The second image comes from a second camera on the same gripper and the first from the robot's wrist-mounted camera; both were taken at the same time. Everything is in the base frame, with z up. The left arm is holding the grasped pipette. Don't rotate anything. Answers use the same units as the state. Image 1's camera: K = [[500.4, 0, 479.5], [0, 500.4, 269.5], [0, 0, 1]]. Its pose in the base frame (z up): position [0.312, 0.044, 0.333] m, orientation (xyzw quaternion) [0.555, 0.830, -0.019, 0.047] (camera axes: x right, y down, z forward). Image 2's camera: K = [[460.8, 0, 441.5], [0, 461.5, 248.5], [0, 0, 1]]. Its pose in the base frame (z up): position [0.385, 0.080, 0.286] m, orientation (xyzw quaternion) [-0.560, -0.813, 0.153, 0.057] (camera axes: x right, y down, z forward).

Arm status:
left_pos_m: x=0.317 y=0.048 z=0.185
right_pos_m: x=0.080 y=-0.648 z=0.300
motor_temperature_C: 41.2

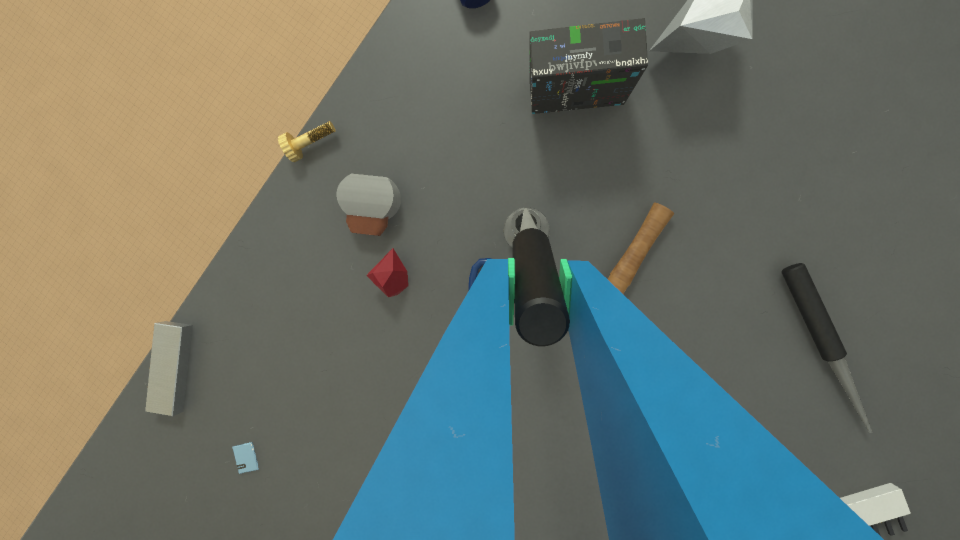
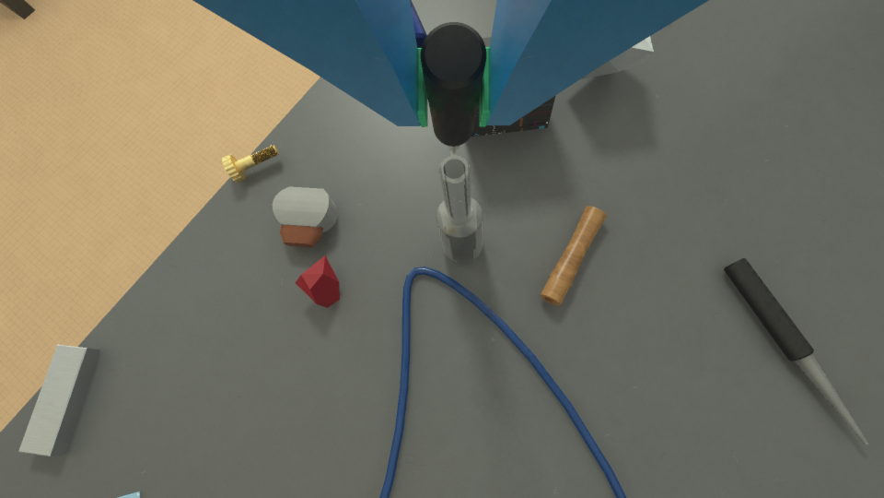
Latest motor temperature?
41.2 C
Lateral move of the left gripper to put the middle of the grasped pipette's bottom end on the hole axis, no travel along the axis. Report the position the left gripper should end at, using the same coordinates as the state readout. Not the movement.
x=0.322 y=0.050 z=0.185
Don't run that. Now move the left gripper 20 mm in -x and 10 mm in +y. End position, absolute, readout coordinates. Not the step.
x=0.297 y=0.058 z=0.185
